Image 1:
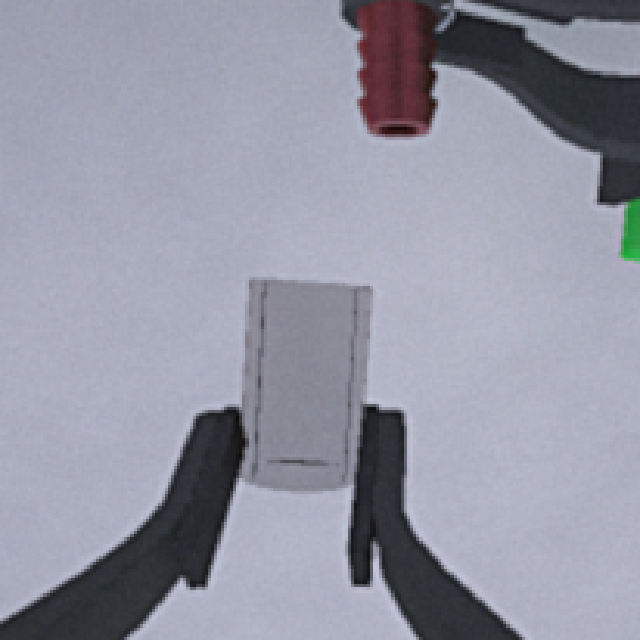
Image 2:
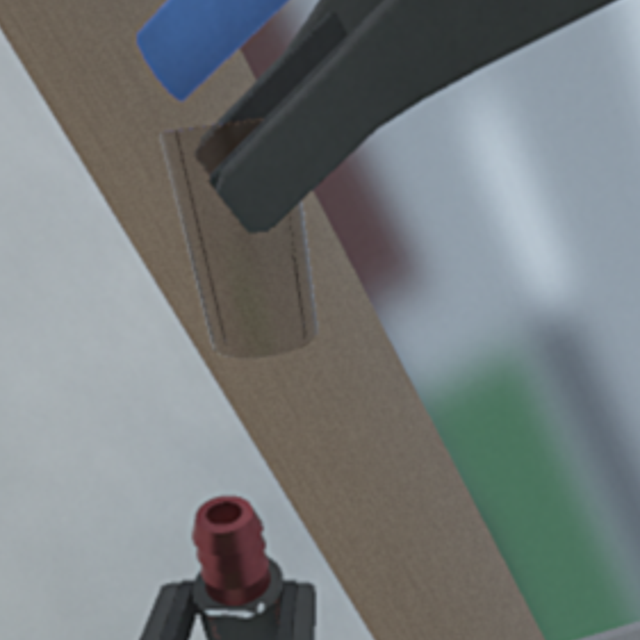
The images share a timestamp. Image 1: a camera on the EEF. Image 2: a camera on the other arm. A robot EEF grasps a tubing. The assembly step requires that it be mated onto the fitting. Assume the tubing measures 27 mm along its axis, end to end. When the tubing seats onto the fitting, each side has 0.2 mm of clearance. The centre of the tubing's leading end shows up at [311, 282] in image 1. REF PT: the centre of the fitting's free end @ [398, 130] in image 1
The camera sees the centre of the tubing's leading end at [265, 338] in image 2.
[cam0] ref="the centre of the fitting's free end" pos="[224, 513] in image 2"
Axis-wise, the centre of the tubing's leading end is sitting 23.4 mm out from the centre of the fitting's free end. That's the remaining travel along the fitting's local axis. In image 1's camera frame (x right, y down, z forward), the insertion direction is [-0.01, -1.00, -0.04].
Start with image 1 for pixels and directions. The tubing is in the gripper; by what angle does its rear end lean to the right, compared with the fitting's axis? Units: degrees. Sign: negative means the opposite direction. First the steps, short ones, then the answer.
Leading end at [311, 282]
20 mm back along its center line: [302, 426]
If it were straight, that would be at [314, 428]
The difference has a component of 12.0 px to the left
At about 7.36 px/mm, that's 12.0 / 7.36 = 1.6 mm
Its rear end leans asin(1.6 / 20) = 5° that way, so its leading end points to the right
Final answer: -5
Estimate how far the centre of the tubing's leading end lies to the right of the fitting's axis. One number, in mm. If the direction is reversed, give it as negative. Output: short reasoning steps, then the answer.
Leading end at [311, 282], fitting at [398, 130]
Gap along the axis ≈ 23.4 mm
Pushed straight on, it lands at [308, 107]
Its miss has a component of 89.2 px to the left
Scale that way ≈ 7.06 px/mm
Offset = 89.2 / 7.06 = 12.6 mm
Final answer: -12.6
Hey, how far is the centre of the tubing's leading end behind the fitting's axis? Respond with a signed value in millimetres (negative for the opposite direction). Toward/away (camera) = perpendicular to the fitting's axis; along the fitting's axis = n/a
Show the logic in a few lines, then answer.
Image 1: leading end at [311, 282], fitting at [398, 130]
Image 2: leading end at [265, 338], fitting at [224, 513]
Let g be the gap along the axis, d the offset away from image 1's camera, and s the offset to the right in image 1
s ≈ -12.6 mm
In image 1 it looks 19.7 mm out along the axis: 0.96 g + 0.26 d + 0.01 s = 19.7
In image 2 it looks 11.6 mm across the axis (right is positive): -0.99 d - 0.11 s = 11.6
Solving: g = 23.4 mm, d = -10.3 mm
Final answer: -10.3
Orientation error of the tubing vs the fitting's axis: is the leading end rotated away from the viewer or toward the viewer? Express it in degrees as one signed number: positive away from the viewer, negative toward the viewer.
-4
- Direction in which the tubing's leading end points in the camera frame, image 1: [0.08, -0.99, -0.10]
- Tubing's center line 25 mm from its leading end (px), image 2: [229, 142]
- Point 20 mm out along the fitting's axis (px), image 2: [201, 405]
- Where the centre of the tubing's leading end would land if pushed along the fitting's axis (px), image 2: [278, 462]
